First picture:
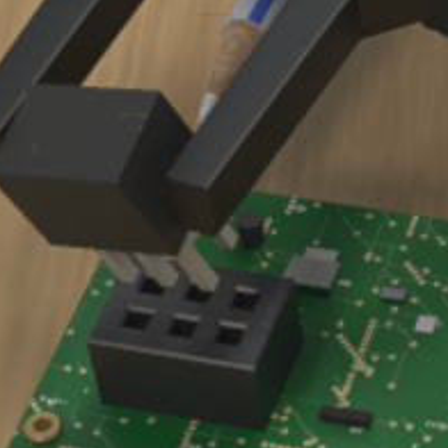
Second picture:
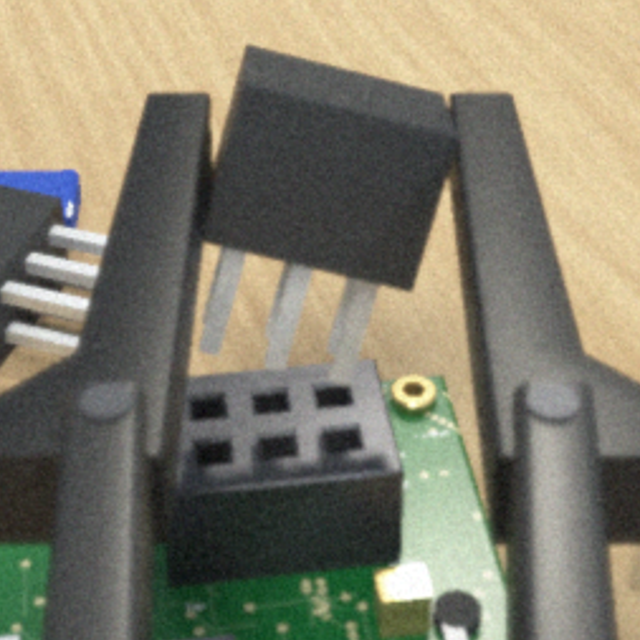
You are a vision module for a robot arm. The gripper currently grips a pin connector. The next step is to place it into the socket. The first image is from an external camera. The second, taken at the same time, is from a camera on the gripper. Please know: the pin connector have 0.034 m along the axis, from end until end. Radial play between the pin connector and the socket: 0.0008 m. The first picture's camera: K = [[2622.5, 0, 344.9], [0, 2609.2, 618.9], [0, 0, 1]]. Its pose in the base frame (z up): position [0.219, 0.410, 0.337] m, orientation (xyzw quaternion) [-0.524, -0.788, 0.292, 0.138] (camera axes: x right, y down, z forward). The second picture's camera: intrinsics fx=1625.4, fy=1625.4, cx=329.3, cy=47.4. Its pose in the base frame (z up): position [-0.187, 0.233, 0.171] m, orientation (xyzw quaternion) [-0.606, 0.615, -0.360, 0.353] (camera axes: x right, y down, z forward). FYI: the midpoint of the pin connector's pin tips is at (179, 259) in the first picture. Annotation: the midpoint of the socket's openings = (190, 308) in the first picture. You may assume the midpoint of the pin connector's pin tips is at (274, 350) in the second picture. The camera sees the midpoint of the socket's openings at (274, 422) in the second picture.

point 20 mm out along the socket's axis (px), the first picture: (173, 219)
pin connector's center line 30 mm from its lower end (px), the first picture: (85, 148)
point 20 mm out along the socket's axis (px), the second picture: (271, 294)
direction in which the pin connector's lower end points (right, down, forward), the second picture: [-0.26, 0.94, 0.24]
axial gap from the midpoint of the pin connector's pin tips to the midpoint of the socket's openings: 11 mm
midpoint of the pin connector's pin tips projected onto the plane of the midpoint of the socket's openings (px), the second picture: (275, 421)
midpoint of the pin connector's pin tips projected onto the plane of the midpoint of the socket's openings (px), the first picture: (189, 308)
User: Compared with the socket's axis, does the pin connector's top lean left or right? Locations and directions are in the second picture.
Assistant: right
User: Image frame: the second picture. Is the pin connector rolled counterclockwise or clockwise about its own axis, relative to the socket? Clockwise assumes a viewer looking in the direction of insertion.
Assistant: clockwise
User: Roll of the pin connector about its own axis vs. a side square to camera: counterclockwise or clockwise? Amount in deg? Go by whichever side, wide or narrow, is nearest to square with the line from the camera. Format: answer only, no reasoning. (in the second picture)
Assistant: counterclockwise, 7 deg
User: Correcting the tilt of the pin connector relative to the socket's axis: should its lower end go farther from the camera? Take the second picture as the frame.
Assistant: yes
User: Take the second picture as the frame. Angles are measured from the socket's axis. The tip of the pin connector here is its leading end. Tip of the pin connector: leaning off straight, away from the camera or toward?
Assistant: Toward
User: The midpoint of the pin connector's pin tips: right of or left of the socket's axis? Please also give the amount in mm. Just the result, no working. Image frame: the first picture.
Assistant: 0 mm
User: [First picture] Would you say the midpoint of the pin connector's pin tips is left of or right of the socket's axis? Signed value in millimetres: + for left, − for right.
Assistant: 0
